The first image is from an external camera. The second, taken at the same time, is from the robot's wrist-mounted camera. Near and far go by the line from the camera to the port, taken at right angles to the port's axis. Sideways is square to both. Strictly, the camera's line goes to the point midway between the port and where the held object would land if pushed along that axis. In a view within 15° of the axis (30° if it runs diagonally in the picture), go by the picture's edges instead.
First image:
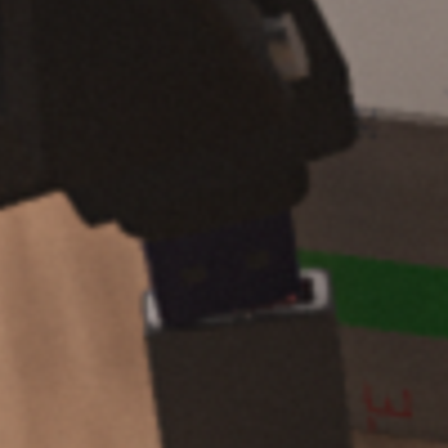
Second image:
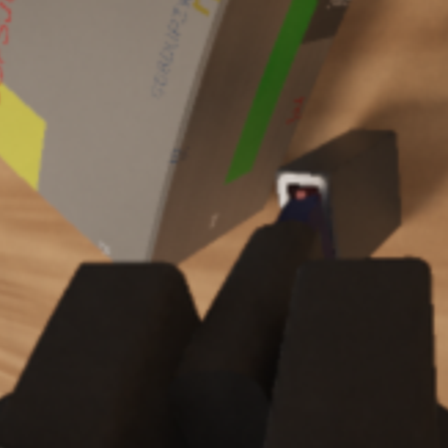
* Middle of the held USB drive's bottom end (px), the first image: x=227, y=295
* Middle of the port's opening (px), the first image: x=237, y=298
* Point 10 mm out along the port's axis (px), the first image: x=222, y=190
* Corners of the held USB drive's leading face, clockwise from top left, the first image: x=150, y=292, x=292, y=259, x=304, y=297, x=161, y=331
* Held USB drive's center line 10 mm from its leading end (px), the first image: x=213, y=212
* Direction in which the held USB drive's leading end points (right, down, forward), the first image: [-0.03, 0.64, 0.77]
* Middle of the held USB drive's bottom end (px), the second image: x=313, y=240
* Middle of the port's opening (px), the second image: x=307, y=229
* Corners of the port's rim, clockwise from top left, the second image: x=285, y=181, x=320, y=184, x=329, y=276, x=296, y=271
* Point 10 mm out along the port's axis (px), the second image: x=265, y=262
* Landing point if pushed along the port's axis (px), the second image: x=318, y=236
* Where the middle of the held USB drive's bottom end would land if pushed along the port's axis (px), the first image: x=229, y=307

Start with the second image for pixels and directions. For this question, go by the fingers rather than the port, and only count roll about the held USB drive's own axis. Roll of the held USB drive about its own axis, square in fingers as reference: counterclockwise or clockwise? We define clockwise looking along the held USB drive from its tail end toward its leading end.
Counterclockwise

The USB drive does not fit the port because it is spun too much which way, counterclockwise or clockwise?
counterclockwise

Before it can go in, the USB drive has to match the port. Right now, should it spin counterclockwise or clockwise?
clockwise

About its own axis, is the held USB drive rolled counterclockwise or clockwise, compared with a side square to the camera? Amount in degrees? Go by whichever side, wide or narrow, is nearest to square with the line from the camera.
33° counterclockwise

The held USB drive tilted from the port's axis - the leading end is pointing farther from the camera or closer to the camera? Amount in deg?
16° farther

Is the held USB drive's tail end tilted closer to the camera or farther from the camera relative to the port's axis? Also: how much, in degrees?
16° closer

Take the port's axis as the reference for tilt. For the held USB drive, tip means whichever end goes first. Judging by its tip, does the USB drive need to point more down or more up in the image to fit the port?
down

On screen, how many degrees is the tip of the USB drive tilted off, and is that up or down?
13°, up

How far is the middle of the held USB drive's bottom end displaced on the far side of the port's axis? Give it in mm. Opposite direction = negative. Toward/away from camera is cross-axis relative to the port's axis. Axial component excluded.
-0.7

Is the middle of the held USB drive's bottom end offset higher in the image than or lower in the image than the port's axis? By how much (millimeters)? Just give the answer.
1.5 mm lower

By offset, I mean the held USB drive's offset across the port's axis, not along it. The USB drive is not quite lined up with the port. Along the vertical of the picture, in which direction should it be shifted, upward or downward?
Upward

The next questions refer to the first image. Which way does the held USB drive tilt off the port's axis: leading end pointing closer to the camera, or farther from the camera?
Farther

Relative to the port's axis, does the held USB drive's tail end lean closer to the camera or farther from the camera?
Closer
